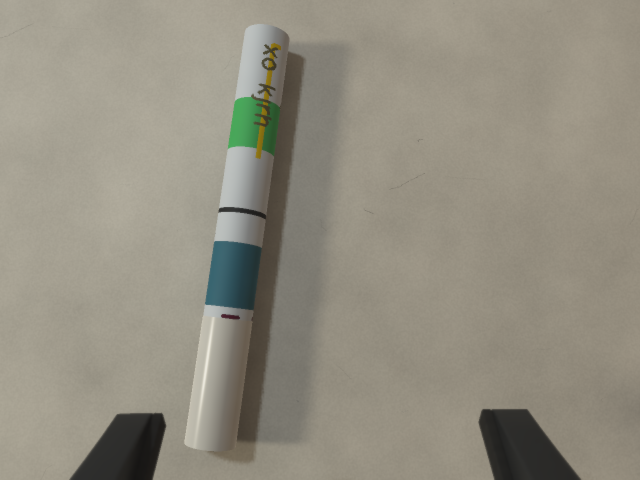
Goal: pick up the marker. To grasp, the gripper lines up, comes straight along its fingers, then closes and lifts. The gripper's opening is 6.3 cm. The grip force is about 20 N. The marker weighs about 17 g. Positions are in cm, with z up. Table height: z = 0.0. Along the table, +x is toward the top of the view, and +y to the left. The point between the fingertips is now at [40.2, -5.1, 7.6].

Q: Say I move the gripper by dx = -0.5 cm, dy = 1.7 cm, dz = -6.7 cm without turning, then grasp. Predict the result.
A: It's held firmly, and lifts cleanly.

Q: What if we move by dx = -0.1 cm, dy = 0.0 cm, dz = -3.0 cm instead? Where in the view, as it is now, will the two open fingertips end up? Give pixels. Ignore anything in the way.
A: [197, 402] and [446, 399]

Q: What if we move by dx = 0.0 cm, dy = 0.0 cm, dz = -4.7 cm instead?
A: [211, 390] and [432, 387]

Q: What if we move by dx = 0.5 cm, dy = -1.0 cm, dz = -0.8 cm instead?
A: [221, 386] and [513, 383]

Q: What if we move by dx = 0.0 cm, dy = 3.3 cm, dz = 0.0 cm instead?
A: [0, 418] and [314, 414]

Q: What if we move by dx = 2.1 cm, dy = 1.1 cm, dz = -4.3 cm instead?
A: [172, 316] and [393, 314]

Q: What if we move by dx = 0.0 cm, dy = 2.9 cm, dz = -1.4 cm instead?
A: [54, 407] and [332, 404]
